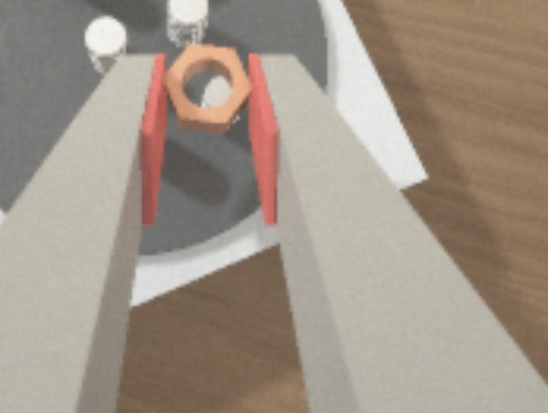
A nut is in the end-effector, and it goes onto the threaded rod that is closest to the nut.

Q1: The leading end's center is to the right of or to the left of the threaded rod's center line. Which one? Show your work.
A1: Leading end at [207, 95], threaded rod at [225, 95]
Gap along the axis ≈ 11.4 mm
Pushed straight on, it lands at [204, 107]
Its miss has a component of 21.1 px to the left
Scale that way ≈ 5.35 px/mm
Offset = 21.1 / 5.35 = 3.9 mm
So: left

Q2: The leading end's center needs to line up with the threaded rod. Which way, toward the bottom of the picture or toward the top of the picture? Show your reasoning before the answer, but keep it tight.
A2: Leading end at [207, 95], threaded rod at [225, 95]
Gap along the axis ≈ 11.4 mm
Pushed straight on, it lands at [204, 107]
Its miss has a component of 12.6 px toward the bottom of the picture
Scale that way ≈ 5.34 px/mm
Offset = 12.6 / 5.34 = 2.4 mm
So: up

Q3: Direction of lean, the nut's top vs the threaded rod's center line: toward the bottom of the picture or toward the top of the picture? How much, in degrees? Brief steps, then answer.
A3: Leading end at [207, 95]
10 mm back along its center line: [207, 76]
If it were straight, that would be at [210, 82]
The difference has a component of 5.7 px toward the top of the picture
At about 6.15 px/mm, that's 5.7 / 6.15 = 0.9 mm
Its top leans asin(0.9 / 10) = 5° that way, so its leading end points toward the bottom of the picture
So: up, 5 degrees
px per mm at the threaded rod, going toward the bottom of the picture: 5.3
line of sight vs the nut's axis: 17 degrees
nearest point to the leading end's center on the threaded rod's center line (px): [229, 81]
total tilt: 6 degrees
